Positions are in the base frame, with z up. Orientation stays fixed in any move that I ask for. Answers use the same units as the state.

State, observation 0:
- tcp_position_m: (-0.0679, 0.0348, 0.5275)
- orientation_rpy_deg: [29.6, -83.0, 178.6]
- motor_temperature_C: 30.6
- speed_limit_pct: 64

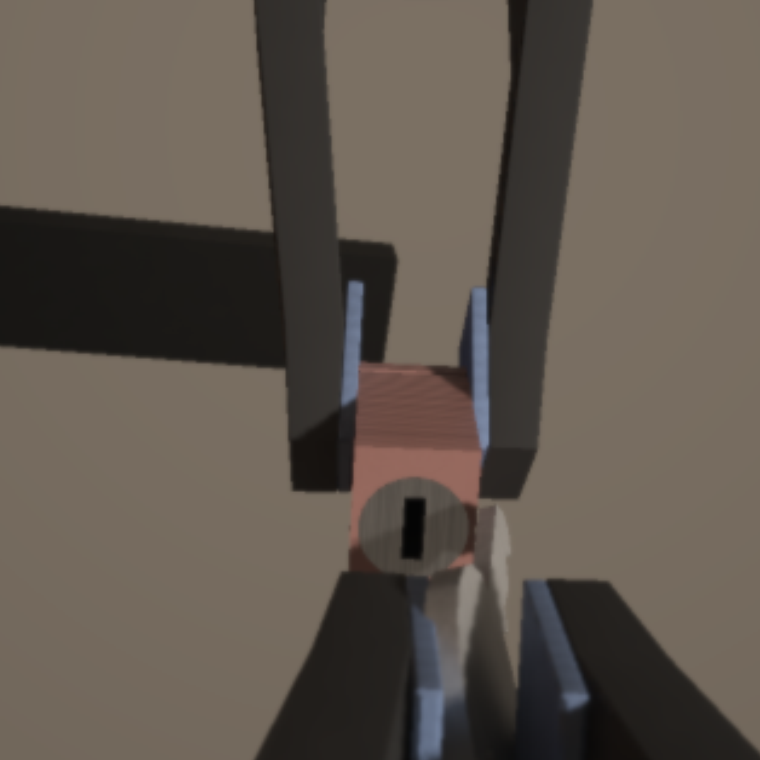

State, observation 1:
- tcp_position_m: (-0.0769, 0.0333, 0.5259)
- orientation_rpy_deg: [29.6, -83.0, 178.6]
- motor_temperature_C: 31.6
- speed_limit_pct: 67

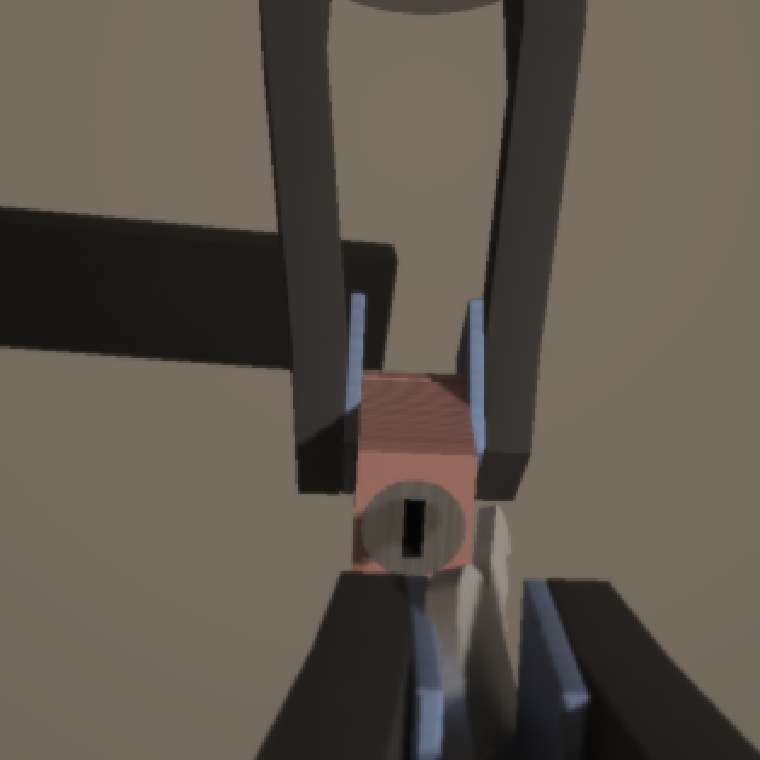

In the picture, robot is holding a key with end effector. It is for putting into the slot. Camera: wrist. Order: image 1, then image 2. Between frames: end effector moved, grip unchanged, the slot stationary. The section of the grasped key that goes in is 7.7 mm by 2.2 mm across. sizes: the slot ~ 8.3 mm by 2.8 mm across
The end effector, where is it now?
(-0.0769, 0.0333, 0.5259)
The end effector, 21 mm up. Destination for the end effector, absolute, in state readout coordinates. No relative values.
(-0.0769, 0.0333, 0.5469)
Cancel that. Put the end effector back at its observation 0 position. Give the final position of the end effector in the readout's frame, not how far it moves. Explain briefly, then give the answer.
Now at (-0.0769, 0.0333, 0.5259)
Move by (0.0090, 0.0015, 0.0016)
x: -0.0769 + 0.0090 = -0.0679
y: 0.0333 + 0.0015 = 0.0348
z: 0.5259 + 0.0016 = 0.5275
So: (-0.0679, 0.0348, 0.5275)
